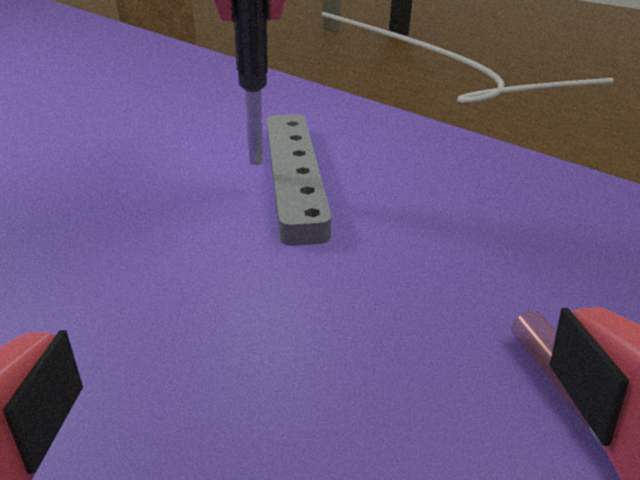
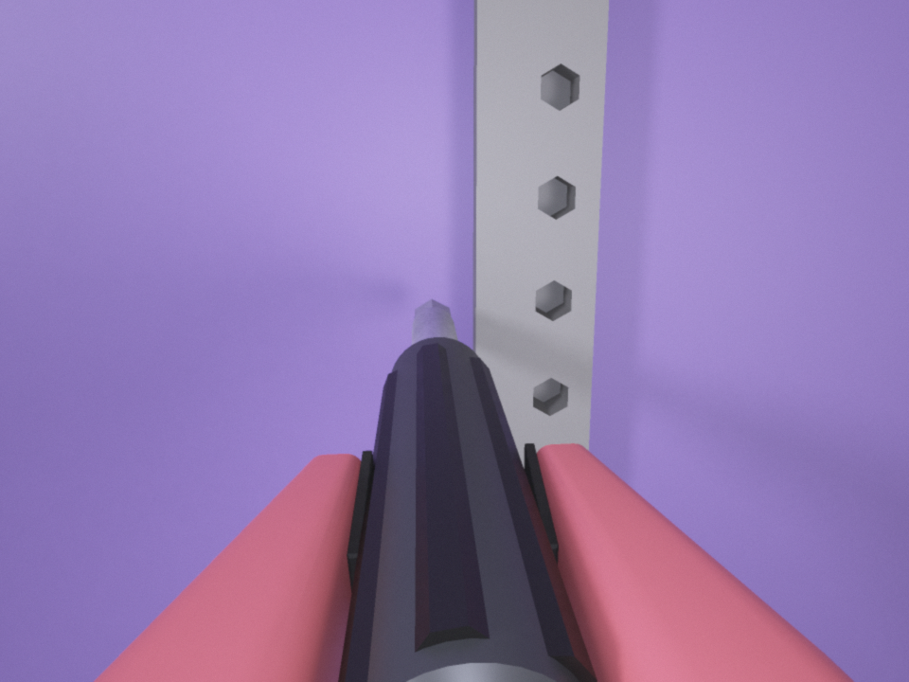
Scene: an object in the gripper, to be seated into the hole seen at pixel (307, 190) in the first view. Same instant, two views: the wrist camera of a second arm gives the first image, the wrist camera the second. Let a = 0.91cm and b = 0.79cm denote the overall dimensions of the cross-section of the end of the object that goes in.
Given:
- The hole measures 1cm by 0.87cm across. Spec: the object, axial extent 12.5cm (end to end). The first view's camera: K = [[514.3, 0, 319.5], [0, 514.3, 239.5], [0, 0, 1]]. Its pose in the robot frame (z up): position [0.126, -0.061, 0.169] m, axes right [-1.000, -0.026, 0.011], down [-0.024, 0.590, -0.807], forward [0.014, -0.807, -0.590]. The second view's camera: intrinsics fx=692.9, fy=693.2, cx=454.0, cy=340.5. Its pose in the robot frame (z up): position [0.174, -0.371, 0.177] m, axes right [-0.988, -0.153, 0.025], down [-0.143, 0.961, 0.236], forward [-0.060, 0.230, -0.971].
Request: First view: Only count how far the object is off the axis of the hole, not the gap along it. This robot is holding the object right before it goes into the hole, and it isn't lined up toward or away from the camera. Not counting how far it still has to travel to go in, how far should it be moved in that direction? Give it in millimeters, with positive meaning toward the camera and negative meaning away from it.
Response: +20.5 mm

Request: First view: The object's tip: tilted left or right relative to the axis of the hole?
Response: left

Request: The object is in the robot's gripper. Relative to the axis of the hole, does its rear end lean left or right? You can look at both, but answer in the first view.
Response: right

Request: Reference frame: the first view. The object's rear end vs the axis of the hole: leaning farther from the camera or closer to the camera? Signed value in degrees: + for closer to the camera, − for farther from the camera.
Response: 1
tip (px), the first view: [255, 162]
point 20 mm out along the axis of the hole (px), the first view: [307, 159]
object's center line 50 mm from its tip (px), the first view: [252, 81]
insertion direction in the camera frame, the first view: [-0.01, 0.81, 0.59]
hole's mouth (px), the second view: [550, 397]
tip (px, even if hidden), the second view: [432, 317]
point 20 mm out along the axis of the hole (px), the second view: [565, 425]
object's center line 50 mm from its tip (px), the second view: [438, 386]
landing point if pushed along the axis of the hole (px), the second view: [432, 310]
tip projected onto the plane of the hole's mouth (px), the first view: [256, 174]
